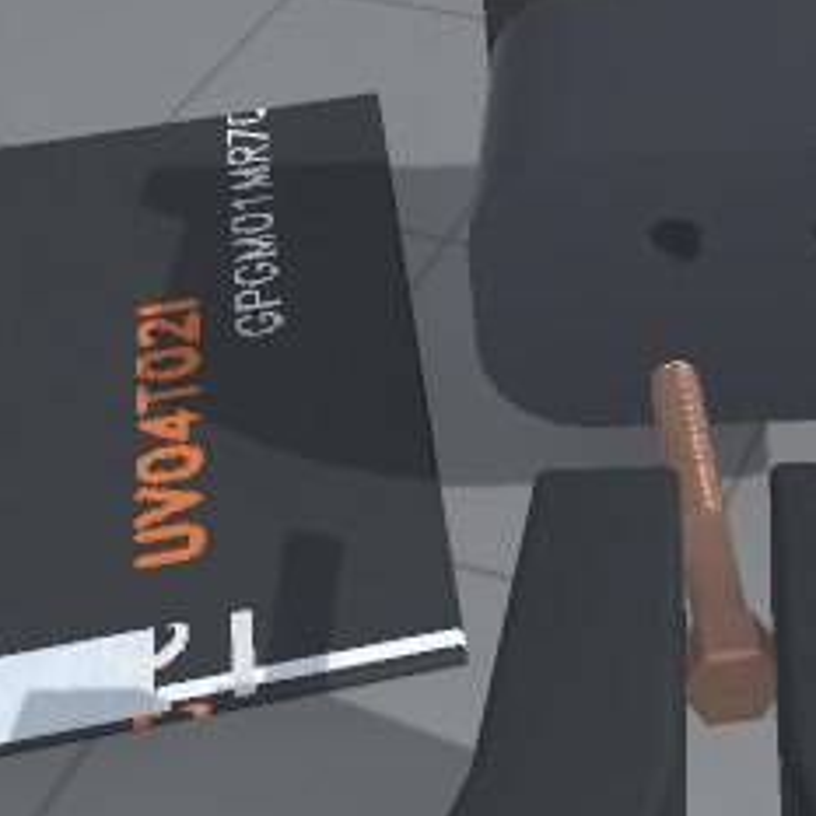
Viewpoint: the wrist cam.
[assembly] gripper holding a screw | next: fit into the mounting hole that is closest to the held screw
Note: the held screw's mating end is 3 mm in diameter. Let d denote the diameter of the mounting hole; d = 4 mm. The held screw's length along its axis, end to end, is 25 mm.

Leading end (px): (674, 381)
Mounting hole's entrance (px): (675, 242)
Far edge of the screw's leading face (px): (674, 401)
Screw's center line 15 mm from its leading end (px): (707, 554)
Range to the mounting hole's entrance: 14.6 cm
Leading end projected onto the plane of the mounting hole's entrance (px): (674, 234)
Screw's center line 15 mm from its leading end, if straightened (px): (674, 574)
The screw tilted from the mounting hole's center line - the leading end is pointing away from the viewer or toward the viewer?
Away
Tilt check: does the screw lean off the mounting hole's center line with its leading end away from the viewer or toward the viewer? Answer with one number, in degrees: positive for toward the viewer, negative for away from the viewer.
-5
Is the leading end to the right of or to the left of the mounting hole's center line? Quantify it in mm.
Left, 0.1 mm
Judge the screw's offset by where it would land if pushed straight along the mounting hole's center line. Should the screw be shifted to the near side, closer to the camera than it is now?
No
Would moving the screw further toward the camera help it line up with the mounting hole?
No
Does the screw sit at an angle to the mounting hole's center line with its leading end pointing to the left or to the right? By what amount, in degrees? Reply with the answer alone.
Left, 7°
